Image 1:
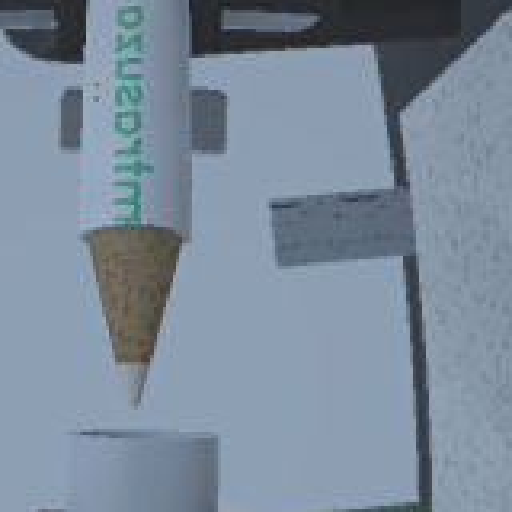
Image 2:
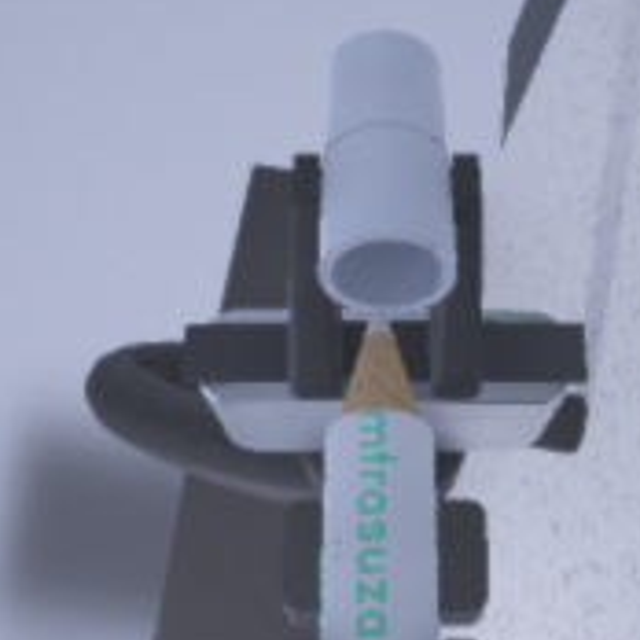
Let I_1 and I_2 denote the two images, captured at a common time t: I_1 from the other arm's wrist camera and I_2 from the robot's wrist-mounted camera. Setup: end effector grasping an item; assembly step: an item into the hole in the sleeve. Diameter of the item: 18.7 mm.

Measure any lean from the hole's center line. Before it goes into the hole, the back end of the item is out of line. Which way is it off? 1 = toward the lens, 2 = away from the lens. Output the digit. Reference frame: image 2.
1
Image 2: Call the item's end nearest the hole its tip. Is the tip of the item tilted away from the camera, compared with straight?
Yes
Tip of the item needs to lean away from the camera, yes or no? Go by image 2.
No
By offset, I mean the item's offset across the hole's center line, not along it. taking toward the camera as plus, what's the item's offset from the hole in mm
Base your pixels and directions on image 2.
-5.3 mm
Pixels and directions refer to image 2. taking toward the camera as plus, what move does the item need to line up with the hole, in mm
+5.3 mm
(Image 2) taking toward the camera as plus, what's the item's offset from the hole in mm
-5.3 mm
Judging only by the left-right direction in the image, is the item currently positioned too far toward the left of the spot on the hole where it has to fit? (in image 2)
Yes
